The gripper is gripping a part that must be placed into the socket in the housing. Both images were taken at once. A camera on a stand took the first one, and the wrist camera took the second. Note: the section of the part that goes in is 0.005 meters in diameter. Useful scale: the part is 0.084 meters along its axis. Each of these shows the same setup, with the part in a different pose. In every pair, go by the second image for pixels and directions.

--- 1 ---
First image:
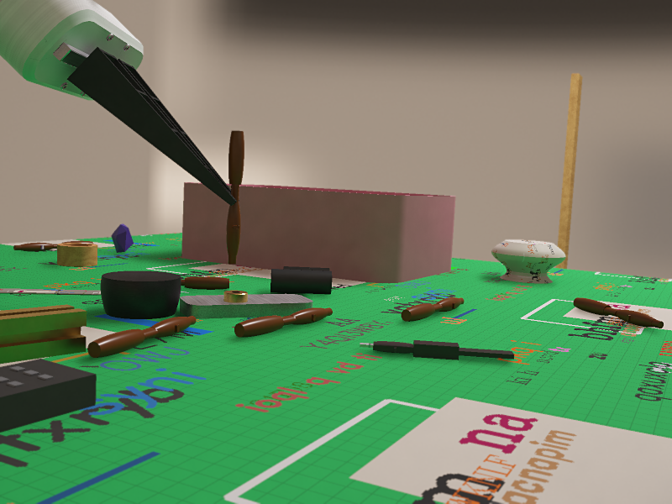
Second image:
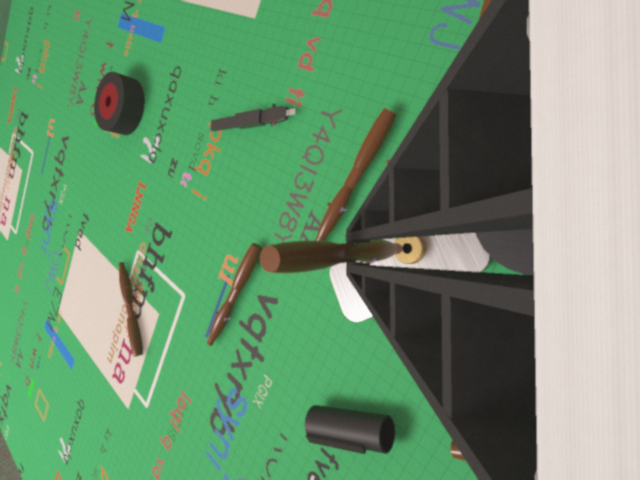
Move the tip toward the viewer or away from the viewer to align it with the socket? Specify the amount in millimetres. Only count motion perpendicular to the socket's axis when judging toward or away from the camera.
3 mm away
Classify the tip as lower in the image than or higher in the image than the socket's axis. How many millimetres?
0 mm
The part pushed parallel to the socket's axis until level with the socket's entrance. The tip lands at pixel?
(413, 248)
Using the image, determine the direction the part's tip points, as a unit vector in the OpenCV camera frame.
[0.59, -0.02, 0.81]

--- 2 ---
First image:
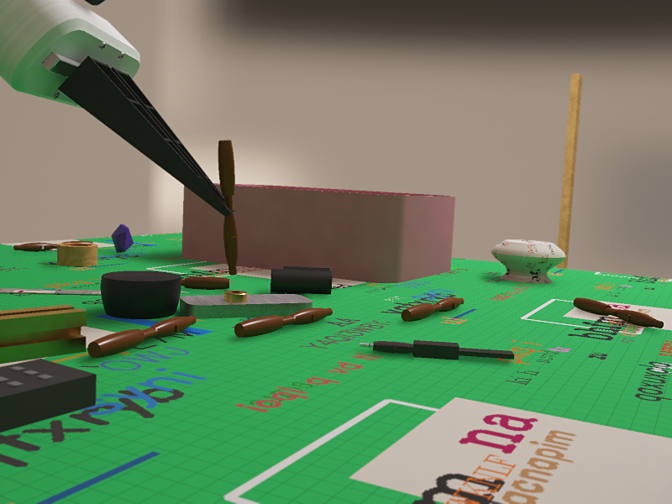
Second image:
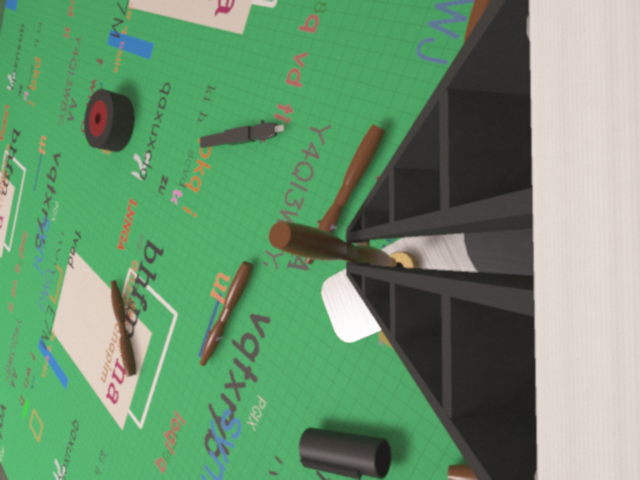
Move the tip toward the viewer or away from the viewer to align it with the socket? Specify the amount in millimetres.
2 mm away
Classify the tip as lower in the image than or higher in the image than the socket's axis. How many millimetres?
2 mm higher
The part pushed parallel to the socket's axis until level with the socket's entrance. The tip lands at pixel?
(402, 262)
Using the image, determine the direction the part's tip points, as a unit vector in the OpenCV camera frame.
[0.53, 0.13, 0.84]

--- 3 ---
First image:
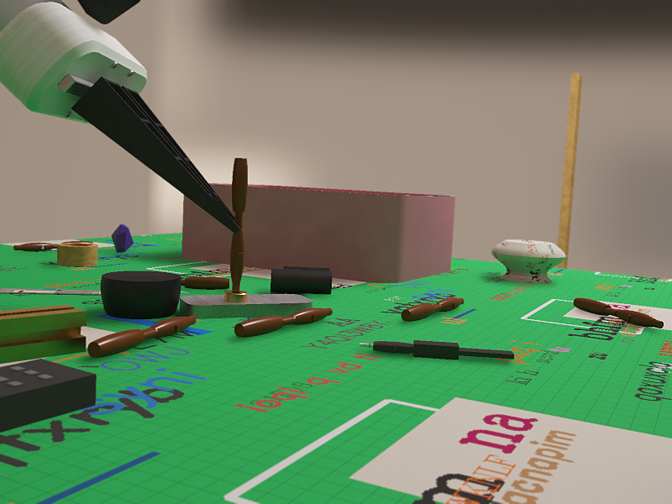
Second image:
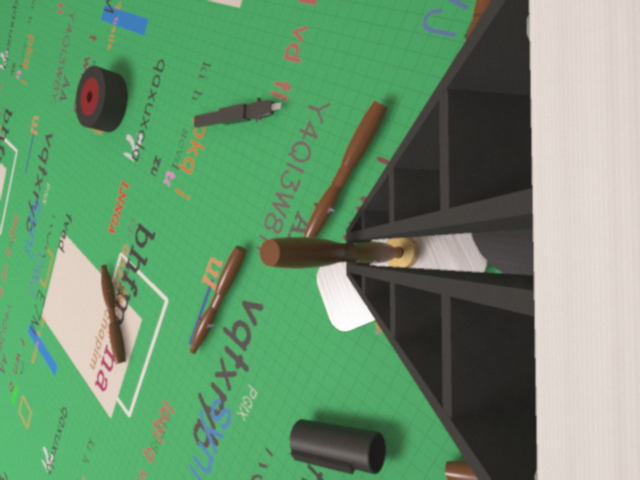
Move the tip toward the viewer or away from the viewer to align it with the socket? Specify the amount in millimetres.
0 mm
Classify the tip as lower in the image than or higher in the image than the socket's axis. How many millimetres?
0 mm
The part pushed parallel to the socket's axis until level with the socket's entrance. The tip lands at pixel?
(398, 252)
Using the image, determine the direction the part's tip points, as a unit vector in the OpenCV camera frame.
[0.59, 0.02, 0.81]

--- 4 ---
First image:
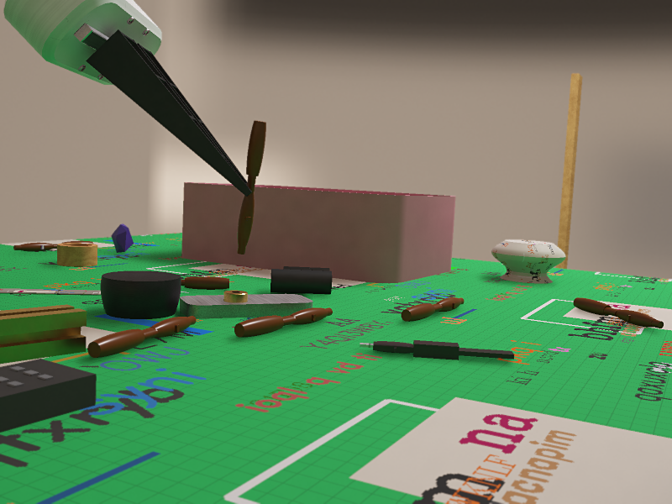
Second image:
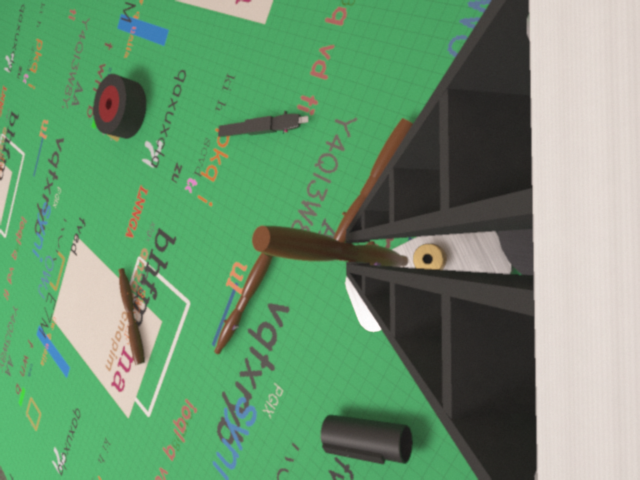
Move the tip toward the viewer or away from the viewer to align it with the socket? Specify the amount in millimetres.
2 mm toward
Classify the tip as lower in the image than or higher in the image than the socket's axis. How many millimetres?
0 mm
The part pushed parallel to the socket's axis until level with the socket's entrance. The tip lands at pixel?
(423, 260)
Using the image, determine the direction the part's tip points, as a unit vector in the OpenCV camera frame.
[0.65, 0.11, 0.75]
